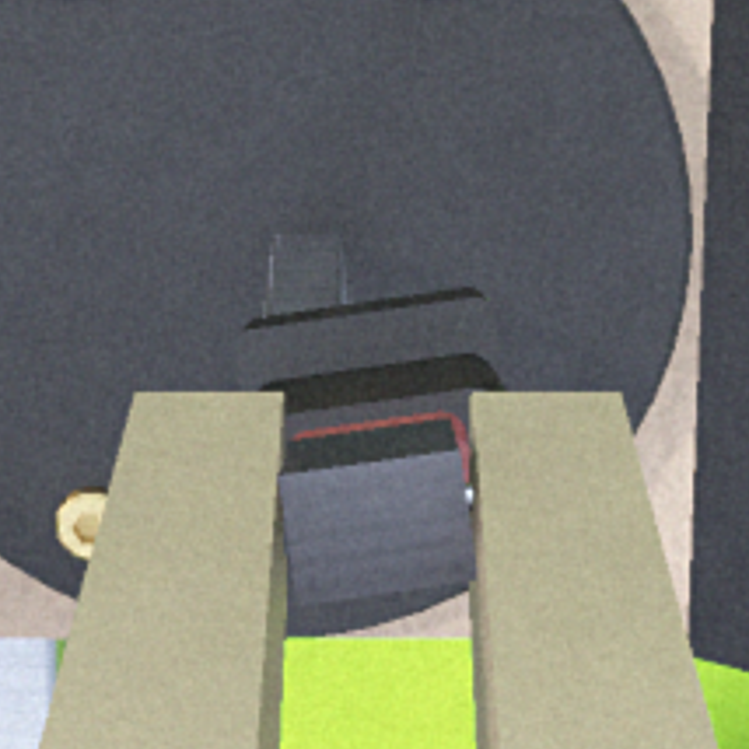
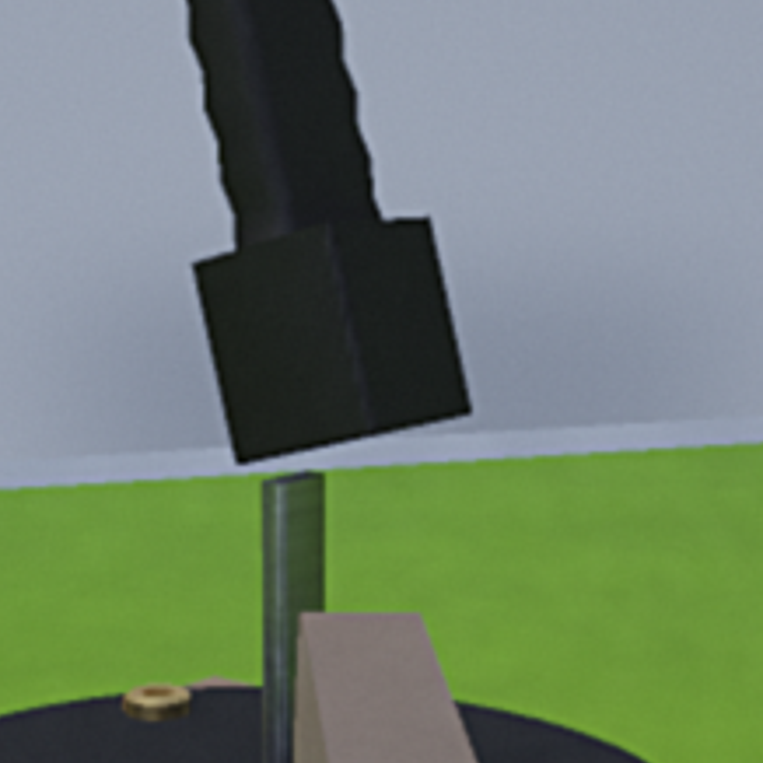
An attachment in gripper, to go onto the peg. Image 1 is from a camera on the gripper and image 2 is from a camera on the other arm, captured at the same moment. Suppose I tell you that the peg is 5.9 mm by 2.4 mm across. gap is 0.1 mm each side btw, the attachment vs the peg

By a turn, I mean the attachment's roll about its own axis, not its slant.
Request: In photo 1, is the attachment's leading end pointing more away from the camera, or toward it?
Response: Away

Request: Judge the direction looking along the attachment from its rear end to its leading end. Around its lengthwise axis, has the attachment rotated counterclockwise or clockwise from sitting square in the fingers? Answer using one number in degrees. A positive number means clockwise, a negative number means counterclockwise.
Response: -8

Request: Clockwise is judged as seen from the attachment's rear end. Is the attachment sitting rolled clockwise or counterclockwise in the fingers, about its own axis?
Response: Counterclockwise
